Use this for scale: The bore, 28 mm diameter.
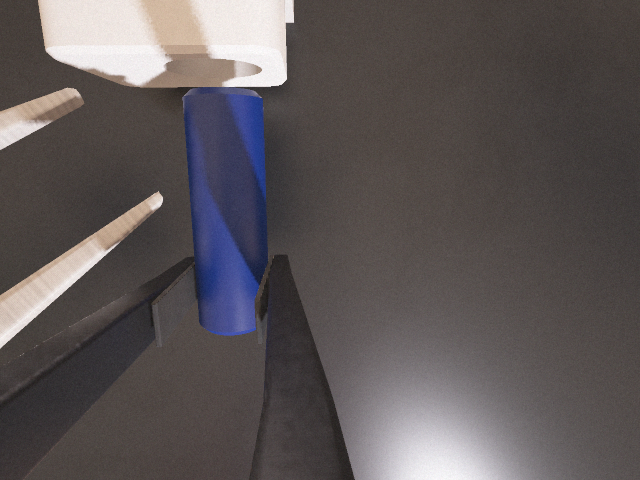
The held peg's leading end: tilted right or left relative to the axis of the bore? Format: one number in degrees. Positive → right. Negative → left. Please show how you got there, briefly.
Leading end at [223, 91]
50 mm back along its center line: [232, 262]
If it were straight, that would be at [233, 262]
The difference has a component of 1.6 px left
At about 3.3 px/mm, that's 1.6 / 3.3 = 0.5 mm
Its tail end leans asin(0.5 / 50) = 1° that way, so its leading end points right
So: +1
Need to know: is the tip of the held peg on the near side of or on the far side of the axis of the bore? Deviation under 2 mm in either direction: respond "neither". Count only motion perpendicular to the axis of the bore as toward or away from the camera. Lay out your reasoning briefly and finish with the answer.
Leading end at [223, 91], bore at [214, 69]
Gap along the axis ≈ 7.2 mm
Pushed straight in, it lands at [221, 64]
Its miss has a component of 4.8 px to the near side
Scale that way ≈ 0.73 px/mm
Offset = 4.8 / 0.73 = 6.6 mm
So: near side
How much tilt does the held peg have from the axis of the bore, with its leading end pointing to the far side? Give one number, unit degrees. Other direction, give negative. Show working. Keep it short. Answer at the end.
If it were straight, the held peg would be seen about 82° from end-on
It's seen about 82° from end-on
Its tail end leans 82 - 82 = 0°
So: 0
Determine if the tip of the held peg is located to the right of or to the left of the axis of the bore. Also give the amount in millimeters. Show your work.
Leading end at [223, 91], bore at [214, 69]
Gap along the axis ≈ 7.2 mm
Pushed straight in, it lands at [221, 64]
Its miss has a component of 7.7 px right
Scale that way ≈ 3.6 px/mm
Offset = 7.7 / 3.6 = 2.1 mm
So: 2.1 mm right
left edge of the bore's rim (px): [163, 67]
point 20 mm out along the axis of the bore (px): [218, 139]
